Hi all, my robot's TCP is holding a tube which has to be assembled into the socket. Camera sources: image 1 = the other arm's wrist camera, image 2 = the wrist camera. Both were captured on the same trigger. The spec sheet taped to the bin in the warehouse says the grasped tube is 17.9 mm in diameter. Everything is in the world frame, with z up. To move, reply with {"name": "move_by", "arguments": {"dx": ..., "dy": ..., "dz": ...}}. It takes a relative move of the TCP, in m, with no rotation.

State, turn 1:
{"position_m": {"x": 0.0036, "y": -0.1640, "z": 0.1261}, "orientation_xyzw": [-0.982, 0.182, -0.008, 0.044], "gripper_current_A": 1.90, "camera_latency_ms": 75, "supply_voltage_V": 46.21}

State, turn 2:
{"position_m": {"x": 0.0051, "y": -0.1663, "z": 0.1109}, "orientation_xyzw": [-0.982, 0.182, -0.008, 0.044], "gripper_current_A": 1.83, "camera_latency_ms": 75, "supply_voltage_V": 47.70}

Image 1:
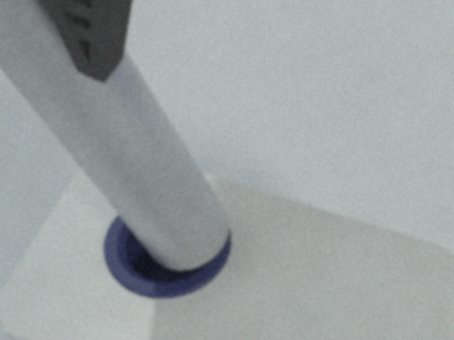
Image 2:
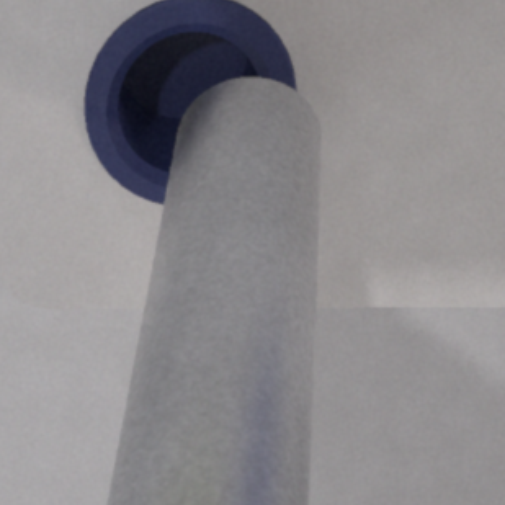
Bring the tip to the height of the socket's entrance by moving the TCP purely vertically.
{"name": "move_by", "arguments": {"dx": 0.0000, "dy": 0.0000, "dz": -0.0080}}
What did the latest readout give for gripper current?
1.83 A
